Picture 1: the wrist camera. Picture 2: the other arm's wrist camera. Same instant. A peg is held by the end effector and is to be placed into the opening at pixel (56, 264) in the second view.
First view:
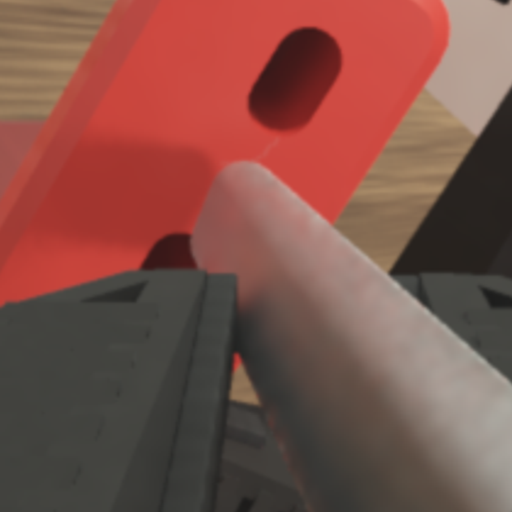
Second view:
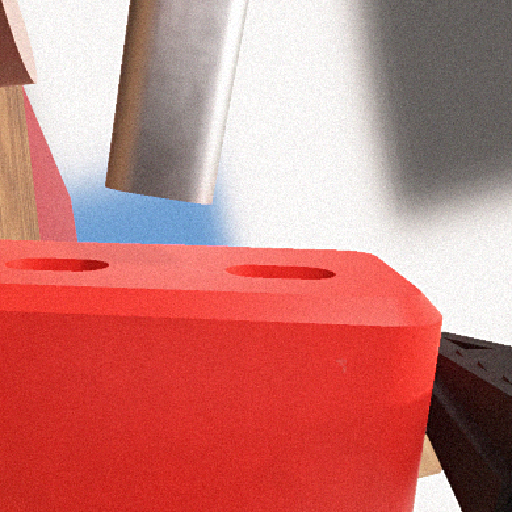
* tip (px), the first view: [234, 219]
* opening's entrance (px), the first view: [168, 282]
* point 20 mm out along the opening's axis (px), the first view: [173, 381]
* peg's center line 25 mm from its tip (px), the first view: [286, 290]
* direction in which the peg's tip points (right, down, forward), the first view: [-0.17, -0.22, 0.96]
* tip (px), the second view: [158, 194]
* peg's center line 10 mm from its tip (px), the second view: [177, 76]
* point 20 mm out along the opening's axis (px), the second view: [49, 32]
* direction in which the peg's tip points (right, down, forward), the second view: [-0.16, 0.95, 0.28]
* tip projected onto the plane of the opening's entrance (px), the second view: [157, 268]
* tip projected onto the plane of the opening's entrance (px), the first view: [229, 195]
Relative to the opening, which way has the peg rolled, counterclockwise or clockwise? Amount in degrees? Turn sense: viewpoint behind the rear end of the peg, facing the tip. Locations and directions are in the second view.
8° counterclockwise
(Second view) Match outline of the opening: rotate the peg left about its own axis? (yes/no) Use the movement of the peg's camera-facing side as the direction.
yes
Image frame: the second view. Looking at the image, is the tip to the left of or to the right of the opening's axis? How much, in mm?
9 mm right
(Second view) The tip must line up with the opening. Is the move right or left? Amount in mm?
9 mm left
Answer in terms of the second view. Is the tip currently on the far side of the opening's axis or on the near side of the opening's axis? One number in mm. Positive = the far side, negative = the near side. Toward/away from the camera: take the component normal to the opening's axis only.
-2
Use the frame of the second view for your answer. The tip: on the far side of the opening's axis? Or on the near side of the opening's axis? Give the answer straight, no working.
near side
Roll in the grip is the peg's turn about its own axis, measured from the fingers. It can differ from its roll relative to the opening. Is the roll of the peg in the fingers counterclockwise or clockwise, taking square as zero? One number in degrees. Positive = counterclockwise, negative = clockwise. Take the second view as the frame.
-22
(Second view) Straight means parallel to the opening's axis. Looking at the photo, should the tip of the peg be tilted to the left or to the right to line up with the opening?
To the right.
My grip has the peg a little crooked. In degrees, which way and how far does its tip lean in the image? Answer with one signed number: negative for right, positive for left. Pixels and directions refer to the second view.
8°
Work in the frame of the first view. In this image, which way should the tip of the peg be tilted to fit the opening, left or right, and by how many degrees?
Right, 4 degrees
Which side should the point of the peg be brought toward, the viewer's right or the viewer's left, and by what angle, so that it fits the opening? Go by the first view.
The viewer's right, 4°
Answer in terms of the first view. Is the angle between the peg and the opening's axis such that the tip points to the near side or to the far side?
far side
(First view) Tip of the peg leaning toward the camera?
No
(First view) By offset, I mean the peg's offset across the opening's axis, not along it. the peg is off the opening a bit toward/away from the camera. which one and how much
toward, 7 mm
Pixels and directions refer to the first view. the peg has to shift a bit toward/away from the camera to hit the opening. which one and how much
away, 7 mm
